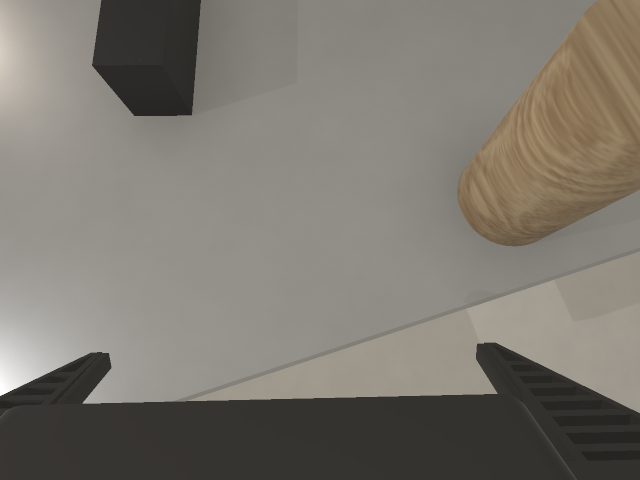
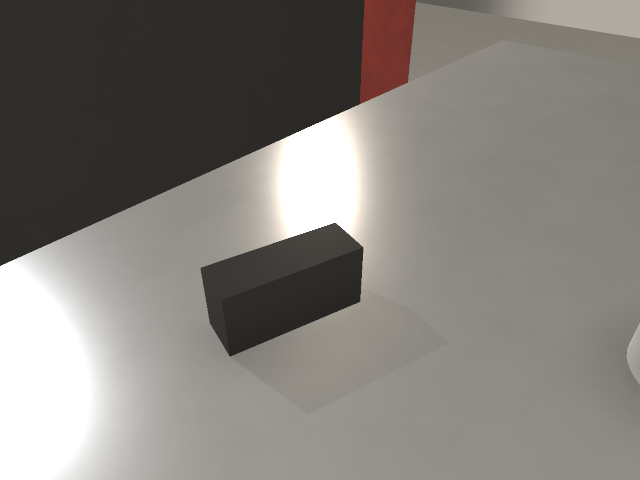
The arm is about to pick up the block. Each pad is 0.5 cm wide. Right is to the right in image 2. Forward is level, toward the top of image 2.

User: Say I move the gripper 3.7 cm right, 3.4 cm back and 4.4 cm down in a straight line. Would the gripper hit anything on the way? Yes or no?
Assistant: No
